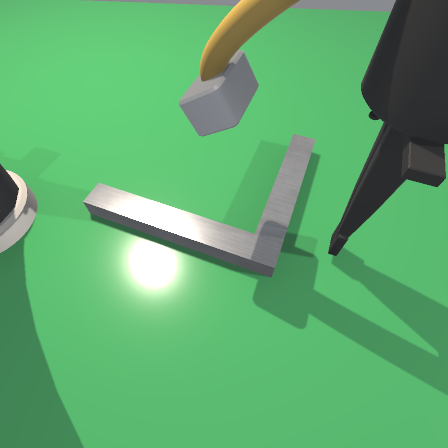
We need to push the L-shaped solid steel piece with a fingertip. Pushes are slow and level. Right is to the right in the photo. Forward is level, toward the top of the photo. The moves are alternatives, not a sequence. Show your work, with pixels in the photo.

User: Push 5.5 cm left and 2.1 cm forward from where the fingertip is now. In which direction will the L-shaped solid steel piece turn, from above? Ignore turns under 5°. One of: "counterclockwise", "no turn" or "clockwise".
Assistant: Center of mass: (229, 208)
Path: (334, 245) to (264, 223)
Looking along the push, its line passes 0.4 cm left of the center of mass.
That leaves almost no lever to turn it.
Answer: no turn

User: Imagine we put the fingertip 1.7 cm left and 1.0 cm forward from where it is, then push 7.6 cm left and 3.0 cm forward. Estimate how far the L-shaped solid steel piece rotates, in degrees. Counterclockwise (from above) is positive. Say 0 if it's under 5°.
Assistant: Center of mass: (229, 208)
Path: (310, 234) to (219, 205)
The line of the push goes through the center of mass.
That leaves almost no lever to turn it.
Answer: 0

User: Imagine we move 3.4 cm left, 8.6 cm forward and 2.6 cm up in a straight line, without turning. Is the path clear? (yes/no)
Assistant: Path of the gripper's tip: (334, 245) to (286, 147)
Height above the table: 0.9 cm to 3.5 cm
Nothing is in the way.
Answer: yes

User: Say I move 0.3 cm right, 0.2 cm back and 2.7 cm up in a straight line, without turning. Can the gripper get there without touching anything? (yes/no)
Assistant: Path of the gripper's tip: (334, 245) to (350, 230)
Height above the table: 0.9 cm to 3.5 cm
Nothing is in the way.
Answer: yes

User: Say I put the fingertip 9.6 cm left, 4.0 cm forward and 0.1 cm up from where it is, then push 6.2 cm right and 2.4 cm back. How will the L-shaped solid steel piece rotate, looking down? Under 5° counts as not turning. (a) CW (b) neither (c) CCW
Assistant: Center of mass: (229, 208)
Path: (216, 204) to (289, 227)
Looking along the push, its line passes 0.1 cm right of the center of mass.
That leaves almost no lever to turn it.
Answer: b
